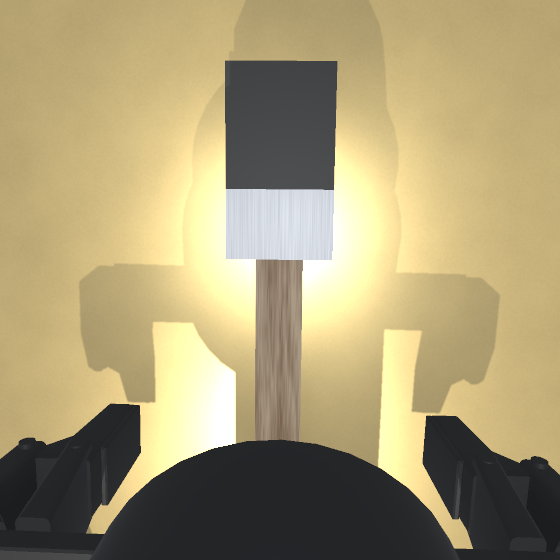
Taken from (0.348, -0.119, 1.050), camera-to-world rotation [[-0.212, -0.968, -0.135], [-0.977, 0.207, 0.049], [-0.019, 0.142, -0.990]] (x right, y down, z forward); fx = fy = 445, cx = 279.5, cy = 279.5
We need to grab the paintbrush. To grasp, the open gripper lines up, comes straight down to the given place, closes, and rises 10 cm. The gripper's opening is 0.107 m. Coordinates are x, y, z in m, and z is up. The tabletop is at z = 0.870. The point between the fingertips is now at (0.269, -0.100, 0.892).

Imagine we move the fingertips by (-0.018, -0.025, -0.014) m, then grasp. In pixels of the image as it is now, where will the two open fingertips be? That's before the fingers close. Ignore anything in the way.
(220, 442) and (480, 452)

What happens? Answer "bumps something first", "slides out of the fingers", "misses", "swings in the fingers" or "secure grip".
secure grip

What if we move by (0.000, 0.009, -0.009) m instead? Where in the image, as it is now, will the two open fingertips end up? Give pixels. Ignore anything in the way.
(126, 422) and (395, 432)

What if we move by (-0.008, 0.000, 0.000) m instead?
(145, 449) and (426, 459)
